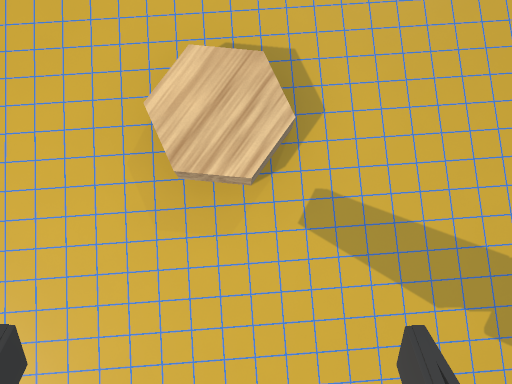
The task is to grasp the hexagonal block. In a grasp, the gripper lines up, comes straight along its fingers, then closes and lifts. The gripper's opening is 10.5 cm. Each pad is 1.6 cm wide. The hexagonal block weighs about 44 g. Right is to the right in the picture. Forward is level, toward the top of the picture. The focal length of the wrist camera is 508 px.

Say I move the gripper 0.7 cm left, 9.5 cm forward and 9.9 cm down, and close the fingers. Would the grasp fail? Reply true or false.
false

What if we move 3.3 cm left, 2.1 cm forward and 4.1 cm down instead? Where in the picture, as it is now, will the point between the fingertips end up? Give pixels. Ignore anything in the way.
(129, 268)

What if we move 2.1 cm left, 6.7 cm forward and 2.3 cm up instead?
(126, 83)

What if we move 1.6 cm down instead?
(215, 337)

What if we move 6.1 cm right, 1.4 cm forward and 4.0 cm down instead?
(388, 287)
